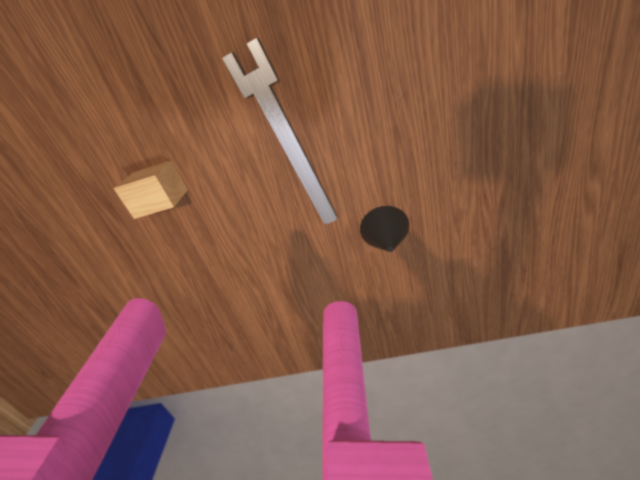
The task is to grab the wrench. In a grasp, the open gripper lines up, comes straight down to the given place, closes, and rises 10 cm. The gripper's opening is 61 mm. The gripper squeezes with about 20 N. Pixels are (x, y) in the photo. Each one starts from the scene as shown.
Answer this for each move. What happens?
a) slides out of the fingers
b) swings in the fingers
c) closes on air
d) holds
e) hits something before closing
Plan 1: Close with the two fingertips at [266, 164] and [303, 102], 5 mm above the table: a
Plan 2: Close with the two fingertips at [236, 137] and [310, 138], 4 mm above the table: d
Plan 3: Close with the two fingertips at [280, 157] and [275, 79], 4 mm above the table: e
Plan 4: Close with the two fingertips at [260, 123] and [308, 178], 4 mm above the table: e
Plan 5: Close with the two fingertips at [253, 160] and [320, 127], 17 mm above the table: c
